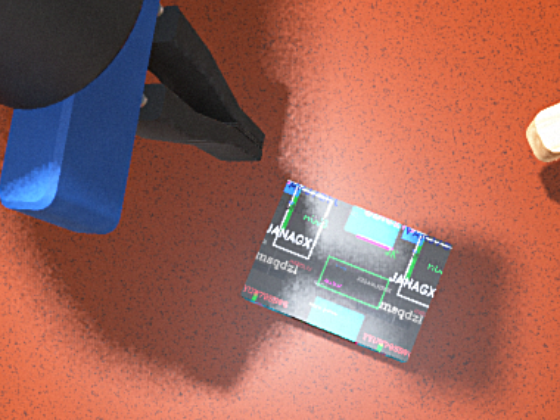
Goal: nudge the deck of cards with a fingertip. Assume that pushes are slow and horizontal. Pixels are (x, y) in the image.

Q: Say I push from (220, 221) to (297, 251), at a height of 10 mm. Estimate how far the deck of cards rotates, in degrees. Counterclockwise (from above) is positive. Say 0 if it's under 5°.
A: 0
